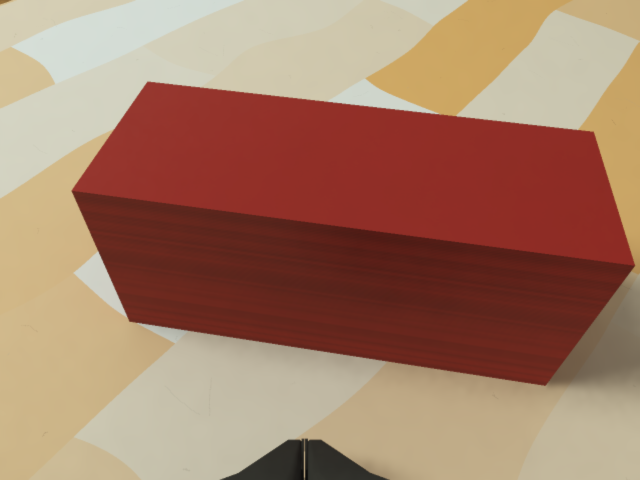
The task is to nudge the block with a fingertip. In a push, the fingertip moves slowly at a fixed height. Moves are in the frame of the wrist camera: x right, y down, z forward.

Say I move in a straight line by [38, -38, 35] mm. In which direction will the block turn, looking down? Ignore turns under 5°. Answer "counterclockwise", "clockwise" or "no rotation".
counterclockwise

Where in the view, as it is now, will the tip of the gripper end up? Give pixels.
[416, 299]

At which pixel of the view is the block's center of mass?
[345, 233]
